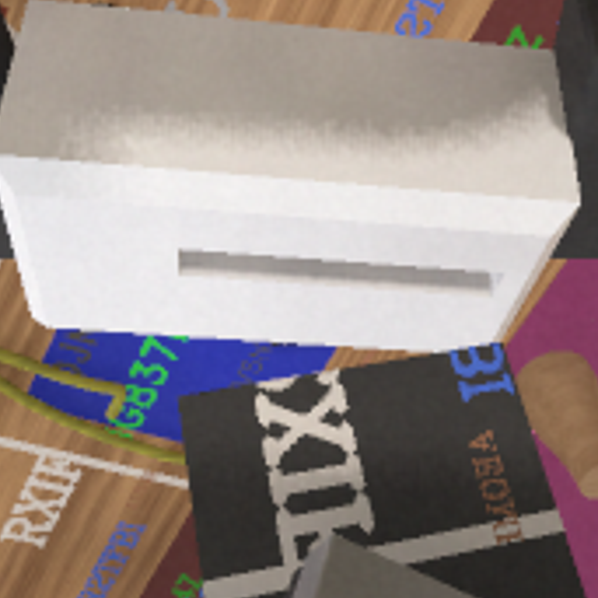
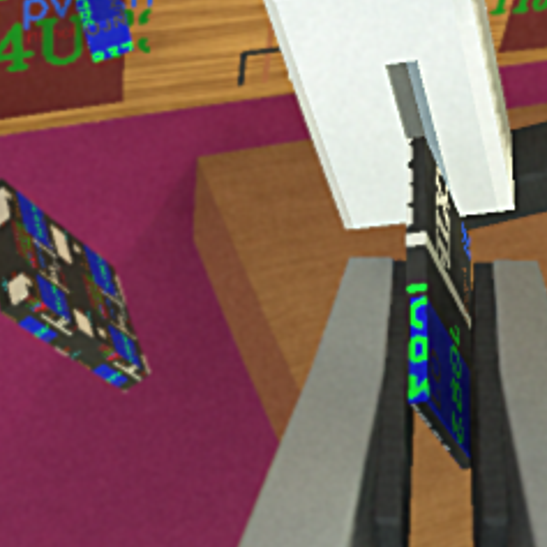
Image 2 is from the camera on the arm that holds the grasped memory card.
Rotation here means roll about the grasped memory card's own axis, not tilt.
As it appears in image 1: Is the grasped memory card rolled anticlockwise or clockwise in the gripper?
Anticlockwise

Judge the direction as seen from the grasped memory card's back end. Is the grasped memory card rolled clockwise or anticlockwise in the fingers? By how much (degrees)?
14° anticlockwise

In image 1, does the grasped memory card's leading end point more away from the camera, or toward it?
Away

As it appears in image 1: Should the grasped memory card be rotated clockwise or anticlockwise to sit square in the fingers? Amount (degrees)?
14° clockwise
